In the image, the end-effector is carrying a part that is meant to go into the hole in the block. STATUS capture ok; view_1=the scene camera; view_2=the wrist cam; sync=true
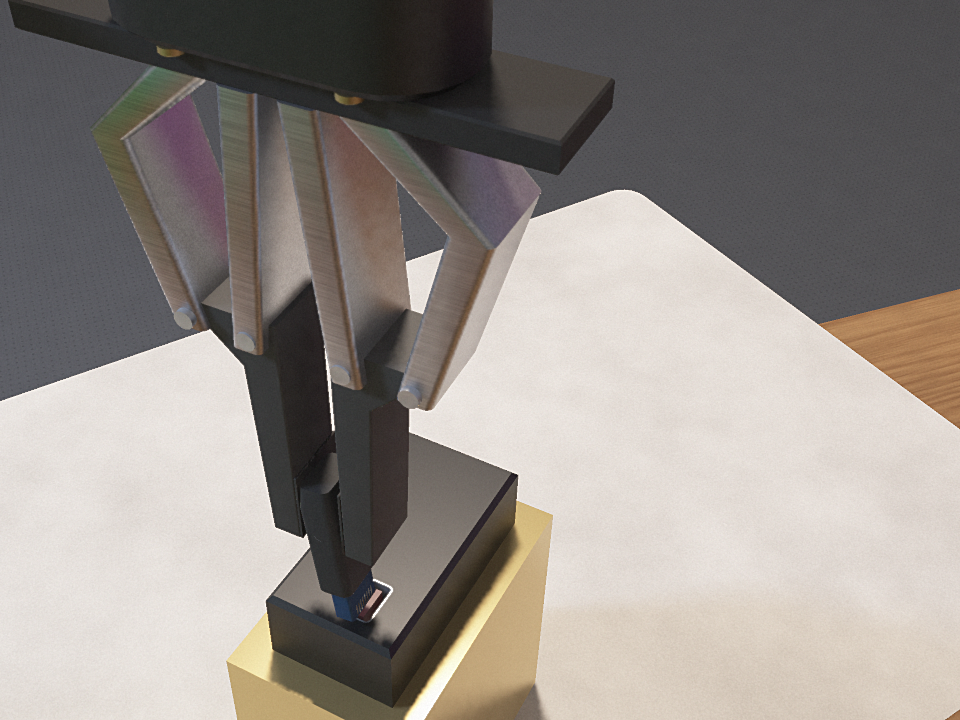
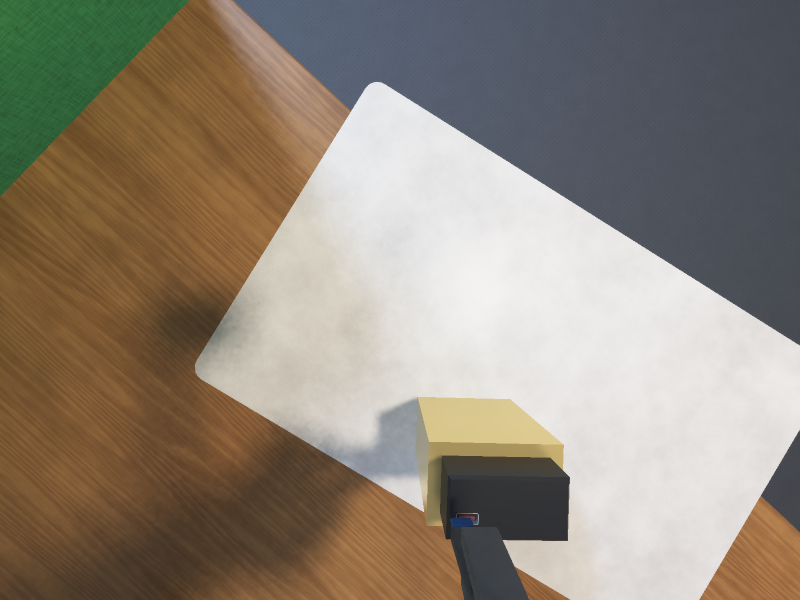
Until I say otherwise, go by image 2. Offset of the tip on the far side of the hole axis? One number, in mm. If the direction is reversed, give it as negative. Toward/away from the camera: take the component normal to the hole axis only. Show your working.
Image 2: tip at (460, 522), hole at (467, 518)
Image 1: tip at (356, 603), hole at (370, 600)
Let g be the gap along the axis, d the offset away from image 2's camera, and s the offset to the right in image 2
s ≈ -4.3 mm
In image 2 it looks 0.5 mm out along the axis: 0.63 g + 0.78 d + 0.01 s = 0.5
In image 1 it looks -3.4 mm across the axis (right is positive): 0.97 d + 0.24 s = -3.4
Solving: g = 3.9 mm, d = -2.4 mm
Answer: -2.4
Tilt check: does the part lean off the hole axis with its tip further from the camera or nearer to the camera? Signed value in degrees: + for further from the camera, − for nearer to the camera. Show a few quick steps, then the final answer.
If it were straight, the part would be seen about 39° from end-on
It's seen about 32° from end-on
Its tail end leans 39 - 32 = 7° nearer to the camera, so its tip points further from the camera
Answer: 7
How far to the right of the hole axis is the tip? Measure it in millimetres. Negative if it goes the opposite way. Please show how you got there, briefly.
Tip at (460, 522), hole at (467, 518)
Gap along the axis ≈ 4.0 mm
Pushed straight in, it lands at (459, 517)
Its miss has a component of 7.4 px to the left
Scale that way ≈ 1.74 px/mm
Offset = 7.4 / 1.74 = 4.3 mm
Answer: -4.3
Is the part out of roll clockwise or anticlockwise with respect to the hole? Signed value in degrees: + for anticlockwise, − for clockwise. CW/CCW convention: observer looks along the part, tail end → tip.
2
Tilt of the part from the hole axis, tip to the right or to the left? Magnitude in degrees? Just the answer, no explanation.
Left, 3°
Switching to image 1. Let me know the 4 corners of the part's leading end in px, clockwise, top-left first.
(358, 584), (376, 590), (353, 623), (335, 616)
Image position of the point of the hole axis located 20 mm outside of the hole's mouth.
(367, 549)
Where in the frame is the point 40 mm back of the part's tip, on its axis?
(330, 486)
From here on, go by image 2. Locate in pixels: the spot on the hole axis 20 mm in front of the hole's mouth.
(477, 548)
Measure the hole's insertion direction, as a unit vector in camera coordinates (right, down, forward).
[-0.02, 0.00, 1.00]
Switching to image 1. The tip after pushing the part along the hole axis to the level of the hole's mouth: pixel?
(356, 613)
